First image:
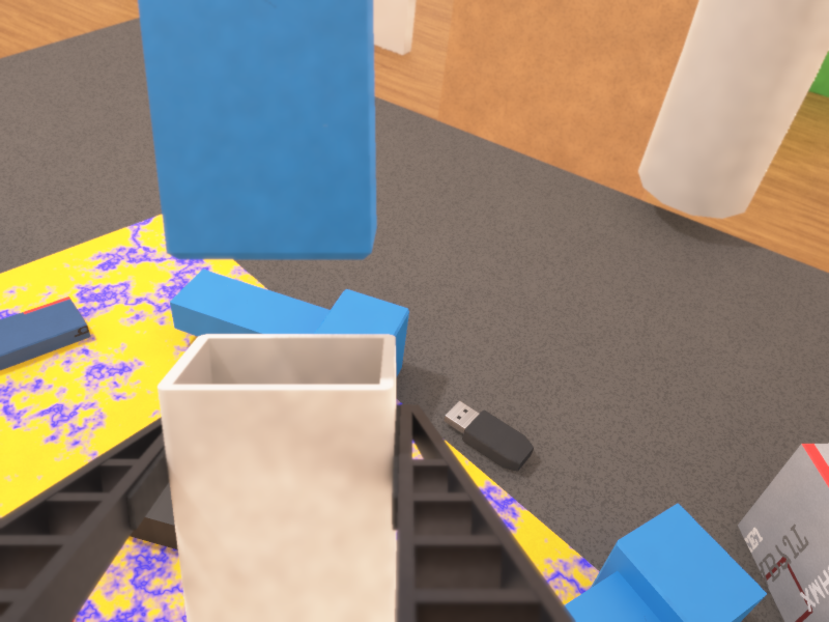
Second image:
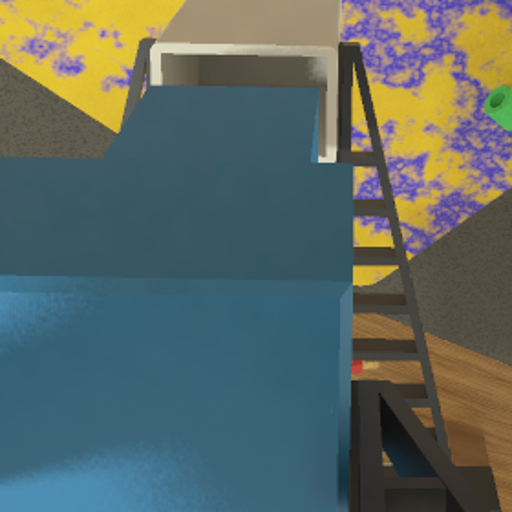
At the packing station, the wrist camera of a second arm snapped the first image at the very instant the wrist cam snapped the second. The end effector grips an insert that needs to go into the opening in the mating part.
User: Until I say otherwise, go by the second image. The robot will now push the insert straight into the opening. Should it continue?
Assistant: Yes. It's lined up and straight, so push it straight in.

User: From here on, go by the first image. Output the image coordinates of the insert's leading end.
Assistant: (280, 247)

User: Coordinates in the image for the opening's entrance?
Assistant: (286, 359)

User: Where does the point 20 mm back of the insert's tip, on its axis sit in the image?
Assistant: (271, 107)

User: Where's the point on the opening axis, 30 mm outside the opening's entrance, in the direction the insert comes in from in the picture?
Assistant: (275, 164)

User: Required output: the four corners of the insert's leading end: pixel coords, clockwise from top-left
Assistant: (178, 259), (207, 237), (368, 237), (363, 259)

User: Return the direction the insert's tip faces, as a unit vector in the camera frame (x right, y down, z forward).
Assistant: [0.00, 0.95, 0.32]

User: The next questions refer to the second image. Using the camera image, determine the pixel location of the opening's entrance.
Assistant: (244, 105)

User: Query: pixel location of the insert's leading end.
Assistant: (235, 133)

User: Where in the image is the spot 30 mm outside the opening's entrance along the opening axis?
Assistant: (228, 155)

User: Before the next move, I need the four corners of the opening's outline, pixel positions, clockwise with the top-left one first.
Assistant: (160, 53), (327, 56), (326, 156), (164, 153)

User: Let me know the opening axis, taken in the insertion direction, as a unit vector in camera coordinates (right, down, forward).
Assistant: [-0.01, -0.34, 0.94]

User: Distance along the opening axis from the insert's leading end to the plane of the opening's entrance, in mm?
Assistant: 17.9 mm

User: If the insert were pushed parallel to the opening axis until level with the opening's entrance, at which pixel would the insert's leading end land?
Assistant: (244, 105)

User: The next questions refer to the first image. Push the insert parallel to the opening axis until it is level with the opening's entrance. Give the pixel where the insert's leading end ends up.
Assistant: (286, 359)
